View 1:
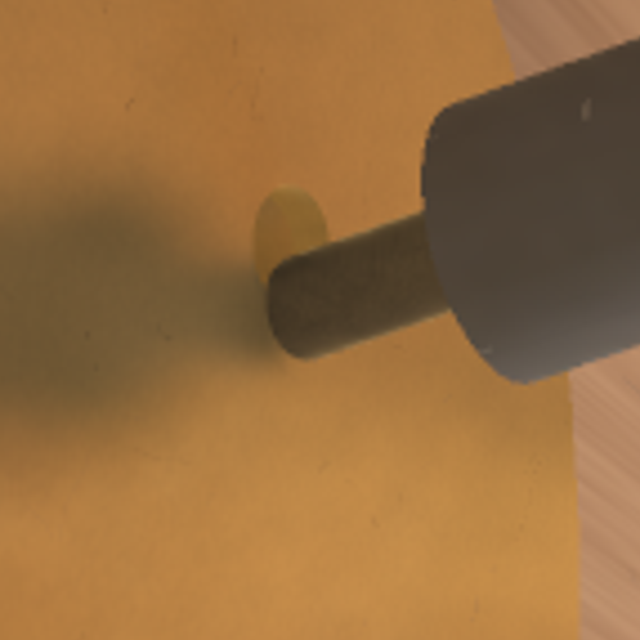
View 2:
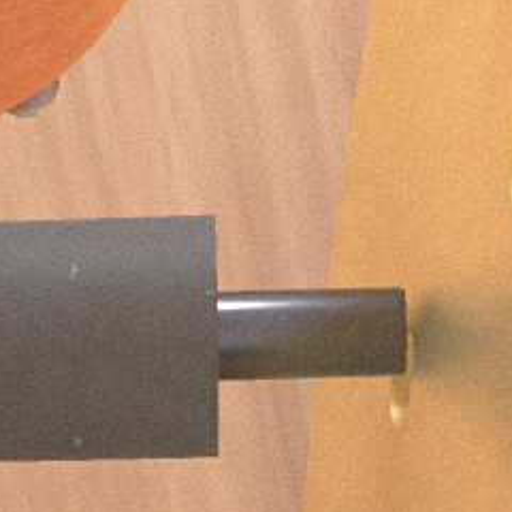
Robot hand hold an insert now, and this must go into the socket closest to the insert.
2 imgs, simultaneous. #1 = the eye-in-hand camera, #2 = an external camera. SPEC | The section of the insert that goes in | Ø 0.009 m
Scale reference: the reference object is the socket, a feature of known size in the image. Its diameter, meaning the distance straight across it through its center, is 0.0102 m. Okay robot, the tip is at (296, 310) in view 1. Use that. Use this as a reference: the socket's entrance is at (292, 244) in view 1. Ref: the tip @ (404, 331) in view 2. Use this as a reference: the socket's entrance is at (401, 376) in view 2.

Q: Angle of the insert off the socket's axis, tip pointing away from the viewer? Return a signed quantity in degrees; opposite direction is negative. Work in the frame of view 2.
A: -8
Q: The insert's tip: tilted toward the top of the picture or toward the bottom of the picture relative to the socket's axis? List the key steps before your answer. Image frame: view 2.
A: Tip at (404, 331)
30 mm back along its center line: (99, 339)
If it were straight, that would be at (102, 306)
The difference has a component of 32.6 px toward the bottom of the picture
At about 10.06 px/mm, that's 32.6 / 10.06 = 3.2 mm
Its tail end leans asin(3.2 / 30) = 6° that way, so its tip points toward the top of the picture
Answer: up
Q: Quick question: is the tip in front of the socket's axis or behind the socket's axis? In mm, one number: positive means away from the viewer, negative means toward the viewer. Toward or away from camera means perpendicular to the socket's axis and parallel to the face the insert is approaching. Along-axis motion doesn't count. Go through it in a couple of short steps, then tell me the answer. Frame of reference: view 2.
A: View 2: tip at (404, 331), socket at (401, 376)
View 1: tip at (296, 310), socket at (292, 244)
Let g be the gap along the axis, d the offset away from view 2's camera, and s the offset downward in view 2
s ≈ -4.5 mm
In view 2 it looks 0.2 mm out along the axis: 0.98 g + 0.2 d = 0.2
In view 1 it looks 5.5 mm across the axis (down is positive): -0.37 d - 0.93 s = 5.5
Solving: g = 0.9 mm, d = -3.6 mm
Answer: -3.6
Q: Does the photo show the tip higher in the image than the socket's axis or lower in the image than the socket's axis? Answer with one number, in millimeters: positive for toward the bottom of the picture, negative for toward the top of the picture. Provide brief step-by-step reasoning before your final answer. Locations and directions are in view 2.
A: Tip at (404, 331), socket at (401, 376)
Gap along the axis ≈ 0.9 mm
Pushed straight in, it lands at (413, 332)
Its miss has a component of 45.5 px toward the top of the picture
Scale that way ≈ 10.07 px/mm
Offset = 45.5 / 10.07 = 4.5 mm
Answer: -4.5
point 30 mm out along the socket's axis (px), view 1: (613, 186)
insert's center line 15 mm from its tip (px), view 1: (460, 252)
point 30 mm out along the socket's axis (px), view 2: (103, 352)
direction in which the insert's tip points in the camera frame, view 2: [0.99, -0.01, -0.16]
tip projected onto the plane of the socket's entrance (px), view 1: (287, 311)
